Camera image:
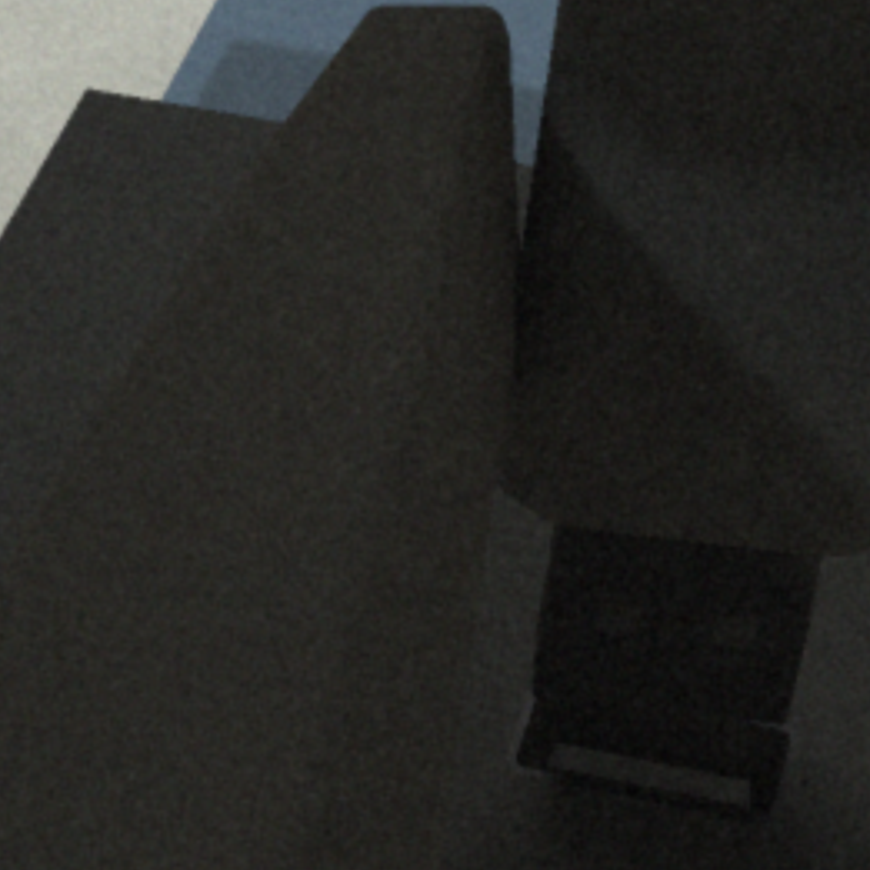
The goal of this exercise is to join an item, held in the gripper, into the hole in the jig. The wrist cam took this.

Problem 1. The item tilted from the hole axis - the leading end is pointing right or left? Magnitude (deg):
Left, 8 deg

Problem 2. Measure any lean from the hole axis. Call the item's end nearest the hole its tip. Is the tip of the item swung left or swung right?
It's swung left.

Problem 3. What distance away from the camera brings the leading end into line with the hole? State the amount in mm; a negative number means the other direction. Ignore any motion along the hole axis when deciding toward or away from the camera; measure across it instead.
-1.2

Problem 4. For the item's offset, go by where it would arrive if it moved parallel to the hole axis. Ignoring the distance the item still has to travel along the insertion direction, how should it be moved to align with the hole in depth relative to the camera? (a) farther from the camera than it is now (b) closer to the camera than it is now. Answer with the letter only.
b

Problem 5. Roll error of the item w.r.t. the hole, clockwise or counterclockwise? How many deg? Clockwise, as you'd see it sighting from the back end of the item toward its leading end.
Counterclockwise, 12 deg

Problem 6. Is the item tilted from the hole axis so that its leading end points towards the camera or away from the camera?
Towards

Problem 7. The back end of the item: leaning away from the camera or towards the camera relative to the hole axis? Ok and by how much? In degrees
Away, 10 deg

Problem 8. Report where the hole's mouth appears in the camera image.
[654, 748]

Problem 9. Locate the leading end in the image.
[659, 681]

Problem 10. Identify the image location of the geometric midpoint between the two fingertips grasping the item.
[759, 157]

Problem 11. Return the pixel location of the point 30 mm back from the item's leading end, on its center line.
[767, 155]

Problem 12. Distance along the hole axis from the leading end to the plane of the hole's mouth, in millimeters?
3.7 mm

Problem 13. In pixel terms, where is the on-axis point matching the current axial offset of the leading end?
[654, 702]

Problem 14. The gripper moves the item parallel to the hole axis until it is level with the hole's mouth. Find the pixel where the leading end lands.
[658, 727]
